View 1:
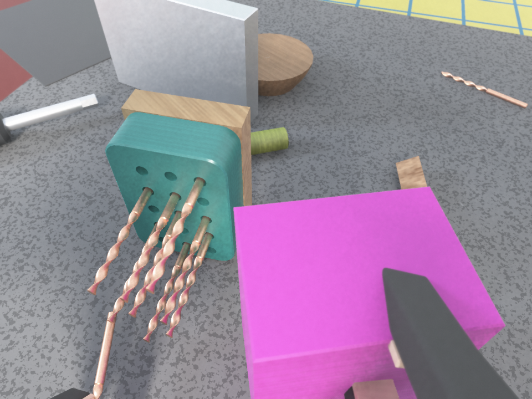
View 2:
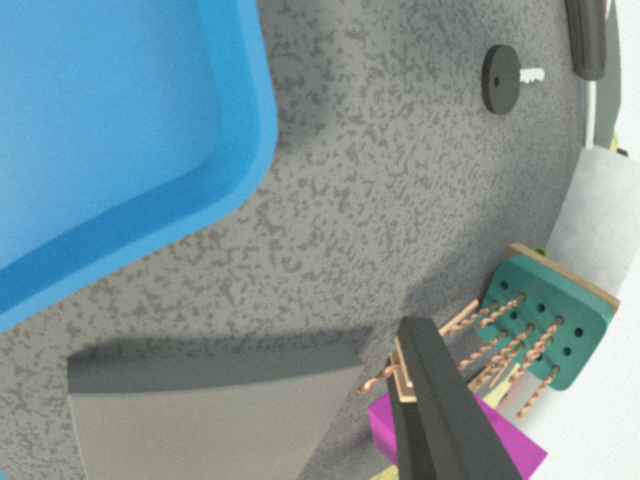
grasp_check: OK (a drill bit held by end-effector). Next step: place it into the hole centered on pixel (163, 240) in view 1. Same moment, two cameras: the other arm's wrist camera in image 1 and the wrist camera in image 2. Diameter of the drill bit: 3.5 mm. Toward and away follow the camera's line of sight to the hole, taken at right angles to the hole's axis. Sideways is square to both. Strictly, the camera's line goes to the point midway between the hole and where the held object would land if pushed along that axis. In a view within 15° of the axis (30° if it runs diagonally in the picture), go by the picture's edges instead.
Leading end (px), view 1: [112, 312]
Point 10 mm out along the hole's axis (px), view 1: [155, 257]
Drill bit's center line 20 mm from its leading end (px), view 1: [103, 362]
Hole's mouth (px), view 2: [504, 285]
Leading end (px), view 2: [475, 301]
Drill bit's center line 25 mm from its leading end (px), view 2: [437, 334]
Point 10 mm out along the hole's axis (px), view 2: [495, 290]
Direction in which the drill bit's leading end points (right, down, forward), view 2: [0.83, -0.38, 0.41]
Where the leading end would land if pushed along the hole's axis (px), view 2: [512, 280]
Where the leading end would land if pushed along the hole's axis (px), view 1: [152, 234]
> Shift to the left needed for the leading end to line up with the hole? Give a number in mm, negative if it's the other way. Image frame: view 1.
-5.9
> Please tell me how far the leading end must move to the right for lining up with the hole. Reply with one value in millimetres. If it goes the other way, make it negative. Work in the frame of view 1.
5.9
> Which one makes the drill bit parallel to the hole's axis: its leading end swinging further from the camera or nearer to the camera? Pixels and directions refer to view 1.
Nearer
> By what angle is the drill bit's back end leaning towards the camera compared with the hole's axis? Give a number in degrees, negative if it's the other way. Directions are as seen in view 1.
8
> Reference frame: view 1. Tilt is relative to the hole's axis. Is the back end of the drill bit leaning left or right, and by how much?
Right, 15°
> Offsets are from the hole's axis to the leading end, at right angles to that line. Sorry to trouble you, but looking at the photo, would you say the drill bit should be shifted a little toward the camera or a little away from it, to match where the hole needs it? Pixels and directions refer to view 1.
away
